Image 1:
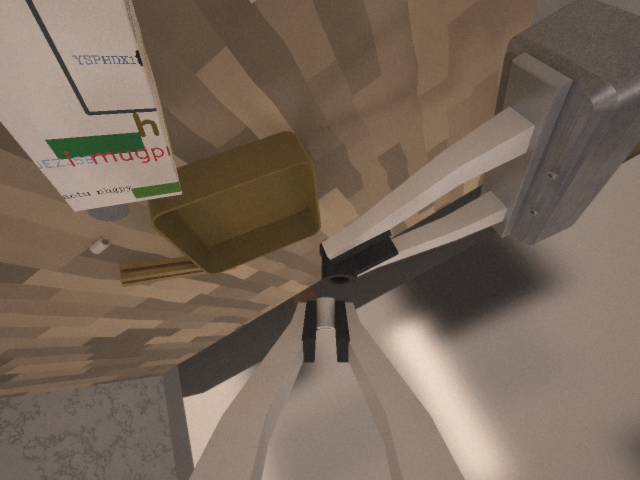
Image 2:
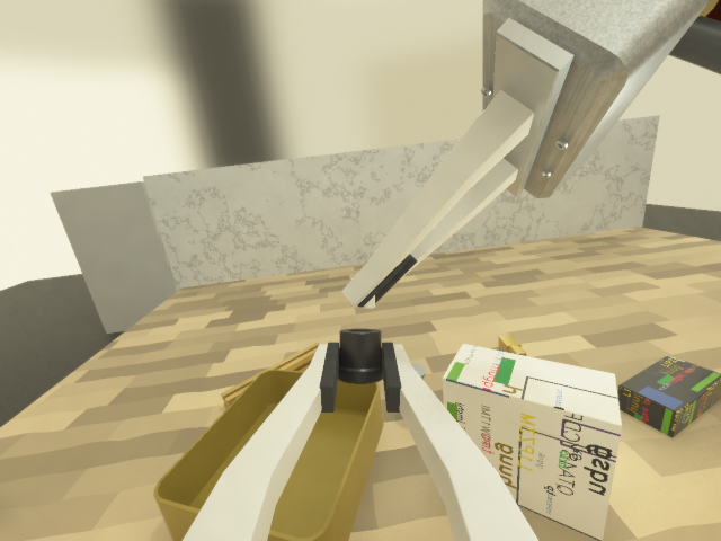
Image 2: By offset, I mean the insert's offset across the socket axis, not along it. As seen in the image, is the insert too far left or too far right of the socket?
Too far right

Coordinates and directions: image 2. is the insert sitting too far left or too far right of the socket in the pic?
too far right

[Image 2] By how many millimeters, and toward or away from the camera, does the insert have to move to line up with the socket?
8.0 mm toward the camera.
